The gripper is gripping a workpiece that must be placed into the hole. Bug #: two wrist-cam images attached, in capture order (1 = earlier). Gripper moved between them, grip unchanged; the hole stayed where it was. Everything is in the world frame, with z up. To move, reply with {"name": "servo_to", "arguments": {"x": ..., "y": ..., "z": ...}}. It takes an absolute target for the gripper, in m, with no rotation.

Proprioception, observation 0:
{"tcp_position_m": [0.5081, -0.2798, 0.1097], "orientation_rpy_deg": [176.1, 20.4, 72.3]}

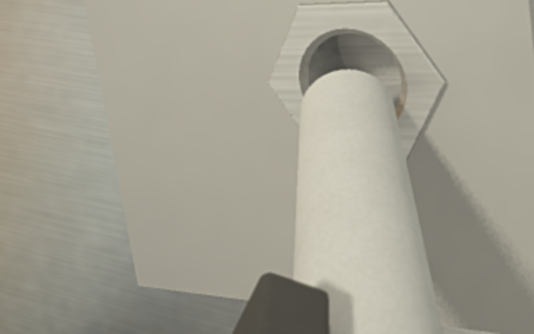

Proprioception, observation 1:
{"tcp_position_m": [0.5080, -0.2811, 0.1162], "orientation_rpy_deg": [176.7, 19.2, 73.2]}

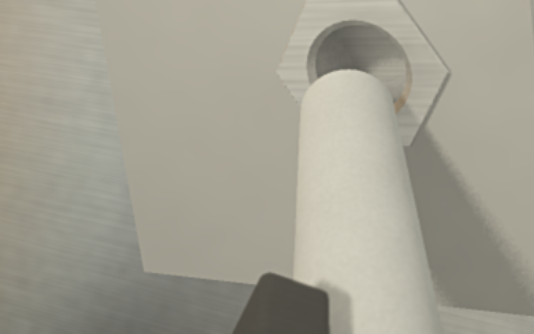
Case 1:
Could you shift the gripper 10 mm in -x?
{"name": "servo_to", "arguments": {"x": 0.4980, "y": -0.2811, "z": 0.1162}}
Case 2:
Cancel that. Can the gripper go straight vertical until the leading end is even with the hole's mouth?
{"name": "servo_to", "arguments": {"x": 0.5080, "y": -0.2811, "z": 0.1048}}
